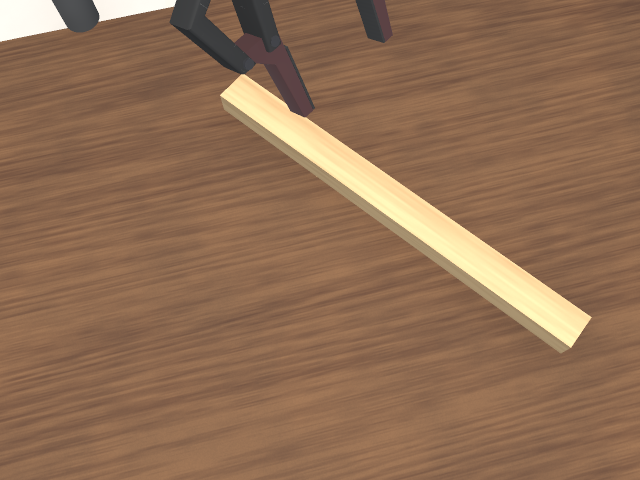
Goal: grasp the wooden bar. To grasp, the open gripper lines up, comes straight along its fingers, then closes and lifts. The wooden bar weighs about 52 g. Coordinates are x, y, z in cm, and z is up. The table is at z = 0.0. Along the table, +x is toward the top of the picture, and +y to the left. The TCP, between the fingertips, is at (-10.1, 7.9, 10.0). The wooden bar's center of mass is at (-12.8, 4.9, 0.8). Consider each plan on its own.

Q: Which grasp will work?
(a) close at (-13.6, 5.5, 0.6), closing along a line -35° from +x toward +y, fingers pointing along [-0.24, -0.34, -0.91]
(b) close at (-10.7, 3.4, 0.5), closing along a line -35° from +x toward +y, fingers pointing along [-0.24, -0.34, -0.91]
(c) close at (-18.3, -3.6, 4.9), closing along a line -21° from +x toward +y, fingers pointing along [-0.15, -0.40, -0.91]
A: (a)
